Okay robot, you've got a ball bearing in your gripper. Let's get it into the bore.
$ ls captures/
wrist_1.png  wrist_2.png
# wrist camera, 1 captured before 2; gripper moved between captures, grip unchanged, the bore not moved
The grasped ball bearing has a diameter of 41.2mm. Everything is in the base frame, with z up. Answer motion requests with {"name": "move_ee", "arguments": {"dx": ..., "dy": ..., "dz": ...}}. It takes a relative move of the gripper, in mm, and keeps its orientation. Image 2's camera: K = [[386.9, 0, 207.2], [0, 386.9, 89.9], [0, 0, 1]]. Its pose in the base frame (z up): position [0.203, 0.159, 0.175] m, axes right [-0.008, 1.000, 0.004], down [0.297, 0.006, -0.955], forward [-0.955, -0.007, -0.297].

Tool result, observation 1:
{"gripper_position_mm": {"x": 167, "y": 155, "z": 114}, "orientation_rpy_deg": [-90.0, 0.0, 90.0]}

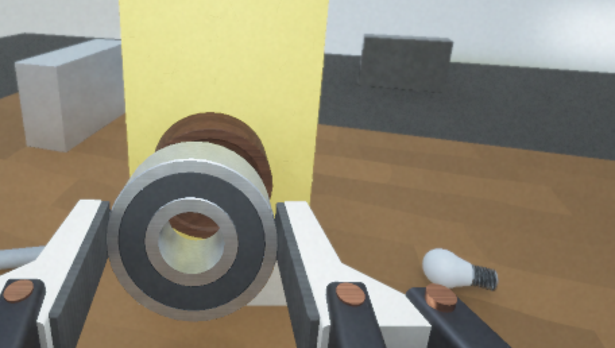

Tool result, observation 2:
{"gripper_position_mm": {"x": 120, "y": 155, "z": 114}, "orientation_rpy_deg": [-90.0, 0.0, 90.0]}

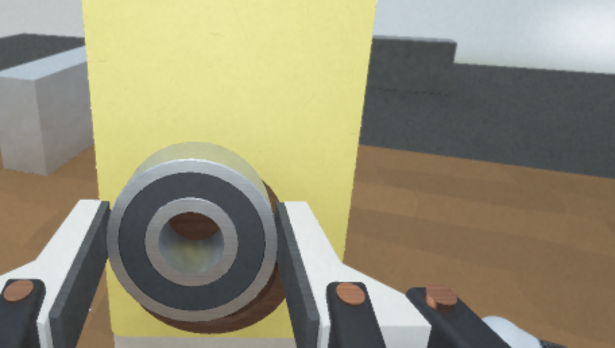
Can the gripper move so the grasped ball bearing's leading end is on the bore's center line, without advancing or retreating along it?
{"name": "move_ee", "arguments": {"dx": 0, "dy": 4, "dz": -23}}

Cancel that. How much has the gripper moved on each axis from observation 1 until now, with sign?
{"x": -47, "y": 0, "z": 0}

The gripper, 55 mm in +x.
{"name": "move_ee", "arguments": {"dx": 55, "dy": 0, "dz": 0}}

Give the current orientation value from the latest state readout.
[-90.0, 0.0, 90.0]
